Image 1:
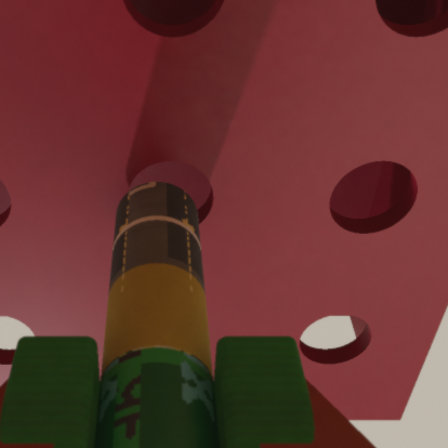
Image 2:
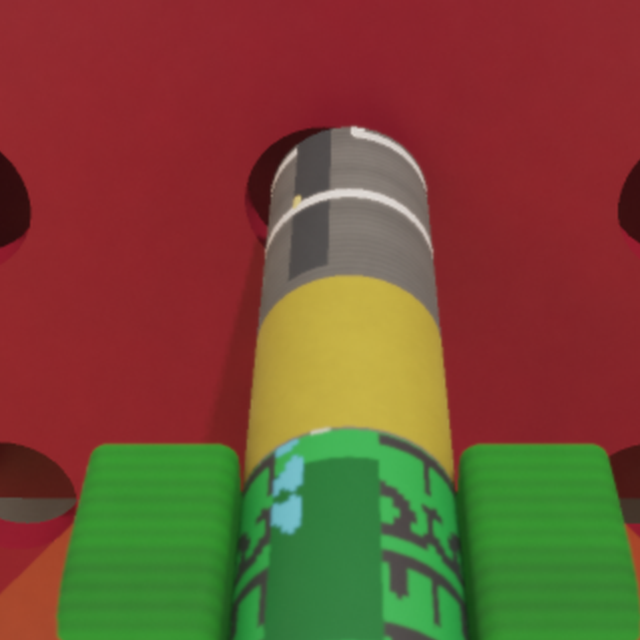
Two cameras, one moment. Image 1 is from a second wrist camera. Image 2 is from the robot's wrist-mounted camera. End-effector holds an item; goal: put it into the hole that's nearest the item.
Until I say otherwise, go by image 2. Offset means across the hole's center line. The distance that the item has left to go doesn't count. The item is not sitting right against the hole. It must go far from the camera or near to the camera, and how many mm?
Far from the camera, by 1.5 mm.
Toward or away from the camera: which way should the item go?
Away from the camera
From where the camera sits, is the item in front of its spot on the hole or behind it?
in front
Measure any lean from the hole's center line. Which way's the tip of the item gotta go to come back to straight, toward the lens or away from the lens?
Away
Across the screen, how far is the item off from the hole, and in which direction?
1.7 mm to the right
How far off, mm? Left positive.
-1.7 mm
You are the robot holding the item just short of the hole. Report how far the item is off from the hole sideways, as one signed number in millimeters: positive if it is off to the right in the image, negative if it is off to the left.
+1.7 mm
